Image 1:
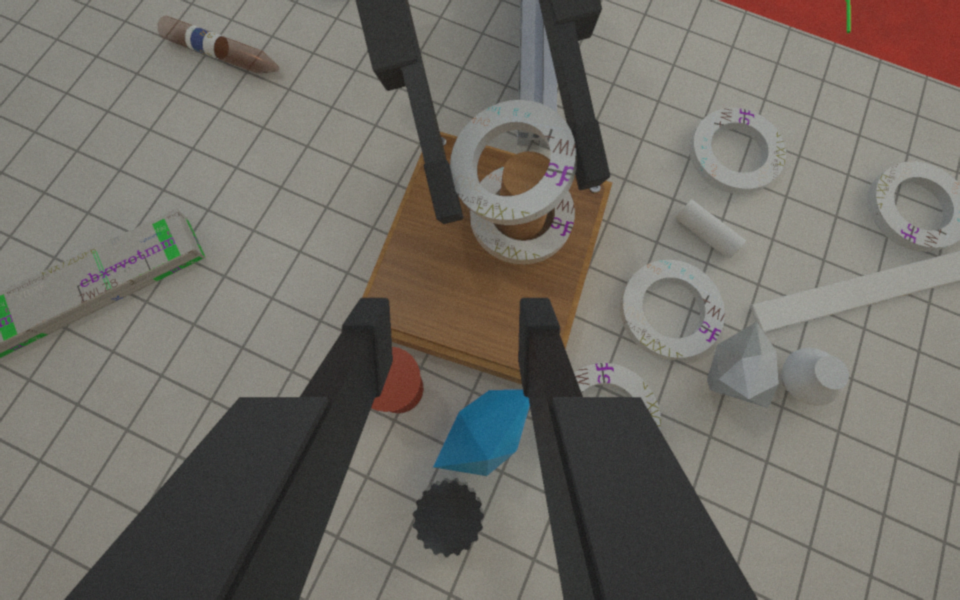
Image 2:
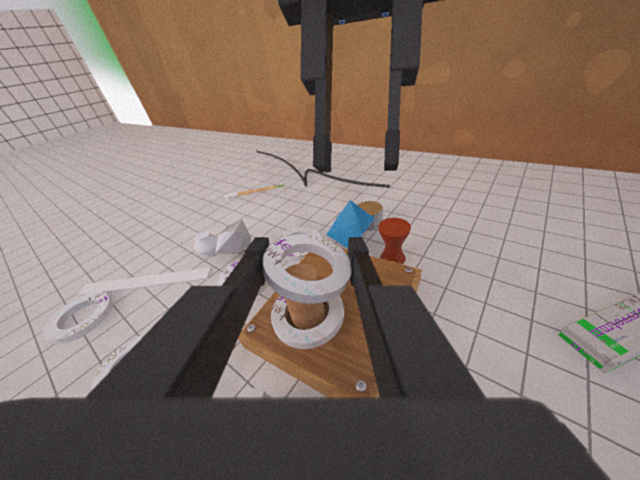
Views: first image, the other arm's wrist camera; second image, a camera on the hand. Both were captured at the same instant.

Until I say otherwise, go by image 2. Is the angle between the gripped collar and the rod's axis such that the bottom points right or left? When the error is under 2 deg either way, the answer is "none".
Left

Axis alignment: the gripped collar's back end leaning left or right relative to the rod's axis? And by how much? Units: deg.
17 deg right

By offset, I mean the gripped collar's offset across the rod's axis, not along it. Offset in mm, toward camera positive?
3.5 mm
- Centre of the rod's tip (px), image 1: (530, 175)
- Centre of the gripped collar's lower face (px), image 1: (514, 165)
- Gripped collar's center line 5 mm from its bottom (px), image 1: (511, 160)
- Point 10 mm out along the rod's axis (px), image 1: (532, 163)
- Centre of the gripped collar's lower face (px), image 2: (306, 269)
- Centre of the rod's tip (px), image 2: (297, 276)
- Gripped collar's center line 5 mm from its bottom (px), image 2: (308, 263)
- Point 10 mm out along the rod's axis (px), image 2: (294, 265)
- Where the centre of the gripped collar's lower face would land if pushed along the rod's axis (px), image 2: (309, 277)
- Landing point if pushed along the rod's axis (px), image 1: (512, 175)
